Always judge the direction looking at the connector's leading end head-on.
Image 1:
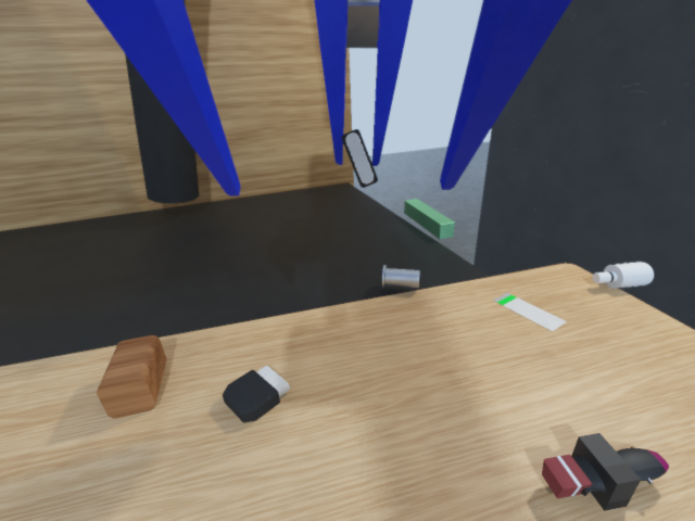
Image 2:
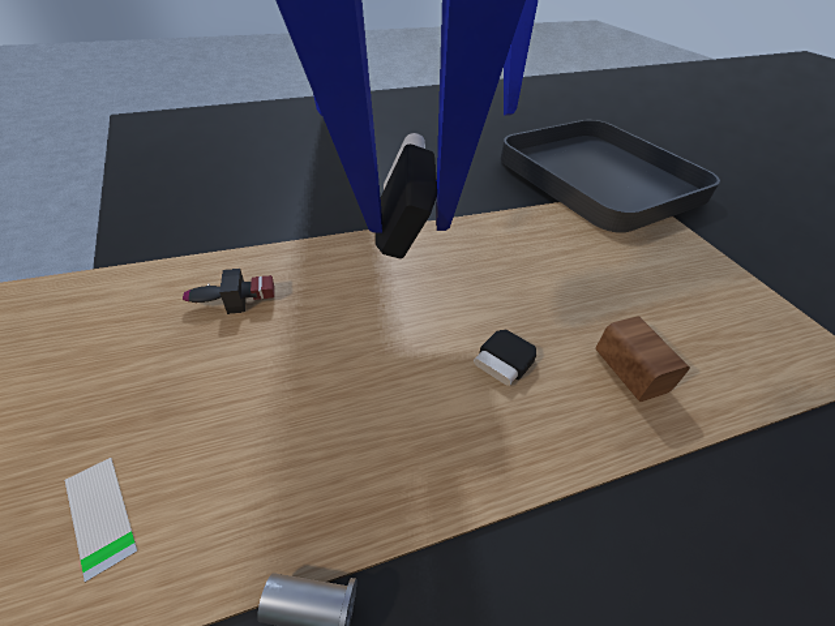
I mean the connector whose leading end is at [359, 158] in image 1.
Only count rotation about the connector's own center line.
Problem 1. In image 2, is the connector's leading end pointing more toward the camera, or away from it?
Away
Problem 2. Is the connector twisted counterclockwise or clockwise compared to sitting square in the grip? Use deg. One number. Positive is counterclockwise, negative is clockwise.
24
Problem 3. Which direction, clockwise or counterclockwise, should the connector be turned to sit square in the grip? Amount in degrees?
Clockwise, 24°
